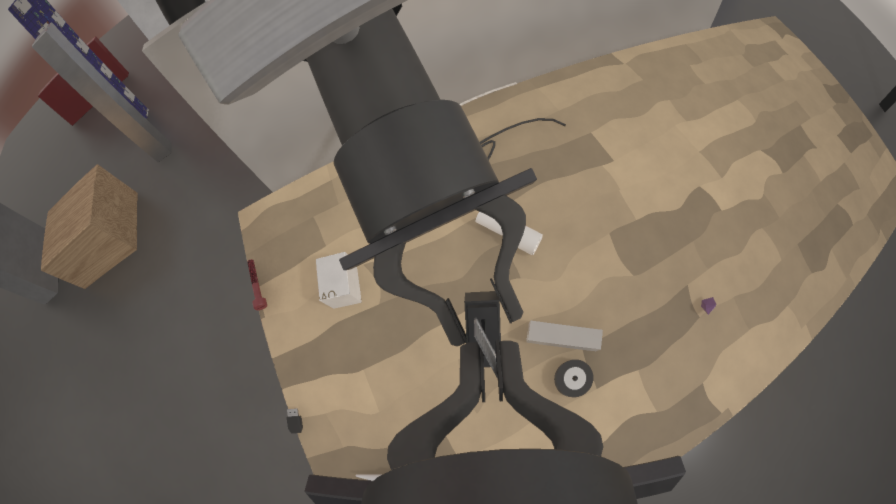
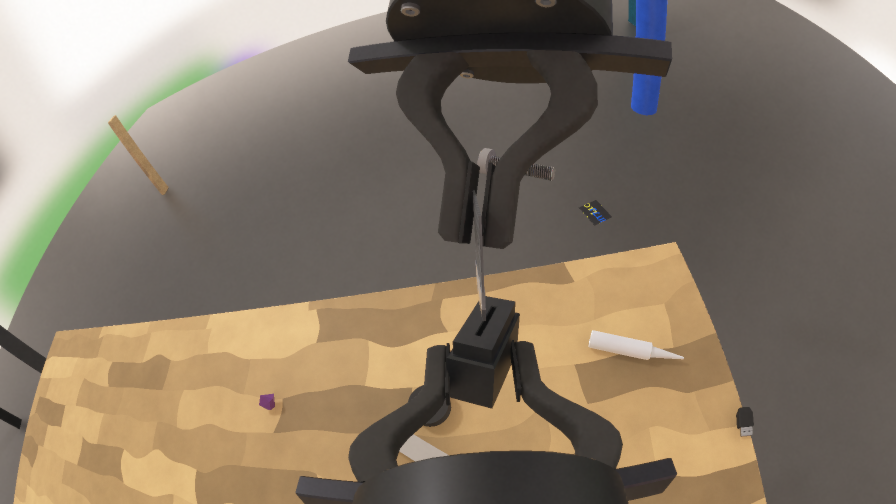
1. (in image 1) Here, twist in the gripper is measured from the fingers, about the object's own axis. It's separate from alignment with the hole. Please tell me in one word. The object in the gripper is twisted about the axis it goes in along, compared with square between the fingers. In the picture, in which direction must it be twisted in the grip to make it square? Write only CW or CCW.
CW
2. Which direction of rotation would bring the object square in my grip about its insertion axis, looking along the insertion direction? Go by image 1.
Clockwise
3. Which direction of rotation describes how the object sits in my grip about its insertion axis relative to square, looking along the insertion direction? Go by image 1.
Counterclockwise
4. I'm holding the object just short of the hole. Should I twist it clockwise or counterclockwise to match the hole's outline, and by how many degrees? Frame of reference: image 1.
Clockwise, 25 degrees.
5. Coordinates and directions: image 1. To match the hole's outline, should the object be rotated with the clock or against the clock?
with
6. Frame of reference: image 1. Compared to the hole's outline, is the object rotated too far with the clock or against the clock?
against
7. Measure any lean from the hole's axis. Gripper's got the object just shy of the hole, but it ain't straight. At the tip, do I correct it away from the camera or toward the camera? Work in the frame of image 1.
Toward
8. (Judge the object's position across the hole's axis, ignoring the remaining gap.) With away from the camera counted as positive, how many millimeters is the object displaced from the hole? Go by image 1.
-5 mm
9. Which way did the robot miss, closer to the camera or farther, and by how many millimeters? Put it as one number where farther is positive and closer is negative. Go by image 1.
-5 mm
